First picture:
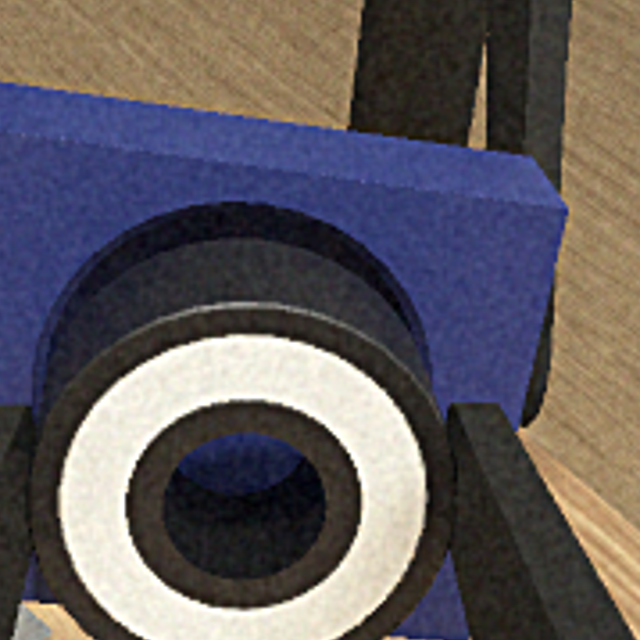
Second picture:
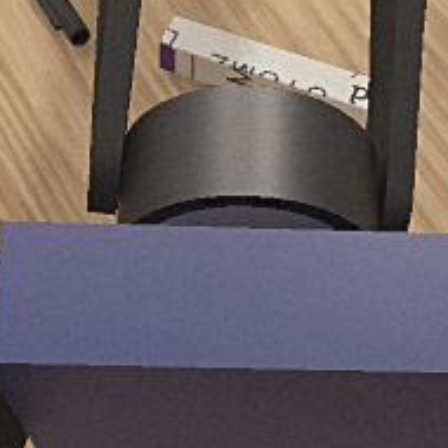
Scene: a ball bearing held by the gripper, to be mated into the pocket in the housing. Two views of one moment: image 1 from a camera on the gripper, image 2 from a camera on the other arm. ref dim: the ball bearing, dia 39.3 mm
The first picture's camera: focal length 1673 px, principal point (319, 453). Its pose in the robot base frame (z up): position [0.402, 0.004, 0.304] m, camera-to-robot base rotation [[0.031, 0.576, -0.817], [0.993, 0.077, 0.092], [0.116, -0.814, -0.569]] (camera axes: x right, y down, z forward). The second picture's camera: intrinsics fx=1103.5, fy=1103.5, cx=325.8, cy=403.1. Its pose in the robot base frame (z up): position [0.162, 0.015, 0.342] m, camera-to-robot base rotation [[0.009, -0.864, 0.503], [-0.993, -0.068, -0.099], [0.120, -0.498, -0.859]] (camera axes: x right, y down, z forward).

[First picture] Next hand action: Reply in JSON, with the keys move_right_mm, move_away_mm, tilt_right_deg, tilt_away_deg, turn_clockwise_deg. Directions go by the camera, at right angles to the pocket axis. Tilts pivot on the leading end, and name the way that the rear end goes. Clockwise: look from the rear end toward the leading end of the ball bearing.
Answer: {"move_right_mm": -0.1, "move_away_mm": 0.0, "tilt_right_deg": 0, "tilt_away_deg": 0, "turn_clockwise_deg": 0}
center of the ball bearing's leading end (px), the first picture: (237, 427)
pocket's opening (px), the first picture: (234, 396)
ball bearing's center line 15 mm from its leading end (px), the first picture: (243, 495)
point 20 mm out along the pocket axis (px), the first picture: (241, 482)
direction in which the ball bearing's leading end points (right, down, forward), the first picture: [-0.08, -0.43, 0.90]
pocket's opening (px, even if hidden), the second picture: (247, 310)
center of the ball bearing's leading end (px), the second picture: (248, 263)
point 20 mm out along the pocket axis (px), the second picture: (250, 192)
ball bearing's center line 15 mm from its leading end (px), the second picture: (250, 176)
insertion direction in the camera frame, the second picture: [0.00, 0.94, -0.35]
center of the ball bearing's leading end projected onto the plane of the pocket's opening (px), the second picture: (247, 310)
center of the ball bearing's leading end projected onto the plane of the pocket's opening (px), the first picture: (234, 396)
